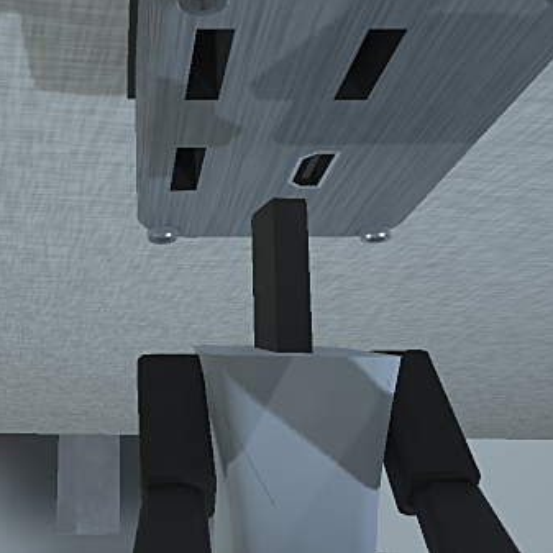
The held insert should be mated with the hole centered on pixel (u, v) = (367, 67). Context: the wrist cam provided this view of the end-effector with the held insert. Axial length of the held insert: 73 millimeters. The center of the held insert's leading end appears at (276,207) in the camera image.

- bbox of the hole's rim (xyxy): [333, 29, 408, 100]
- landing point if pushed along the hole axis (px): (267,106)
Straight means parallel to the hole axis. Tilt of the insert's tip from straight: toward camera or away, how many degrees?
Toward, 12°
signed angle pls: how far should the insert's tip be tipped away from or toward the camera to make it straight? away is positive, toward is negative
+12°
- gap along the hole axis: 16.1 mm
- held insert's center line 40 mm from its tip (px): (286,513)
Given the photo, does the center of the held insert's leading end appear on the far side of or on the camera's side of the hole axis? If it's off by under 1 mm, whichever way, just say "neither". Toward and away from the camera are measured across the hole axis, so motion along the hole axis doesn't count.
far side
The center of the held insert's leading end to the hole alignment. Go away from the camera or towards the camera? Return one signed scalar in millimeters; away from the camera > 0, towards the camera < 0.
-8.0
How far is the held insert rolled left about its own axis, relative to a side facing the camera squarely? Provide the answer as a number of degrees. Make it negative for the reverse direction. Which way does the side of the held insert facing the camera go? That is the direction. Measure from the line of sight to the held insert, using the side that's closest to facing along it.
-10
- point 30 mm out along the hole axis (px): (402,280)
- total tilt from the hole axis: 13°
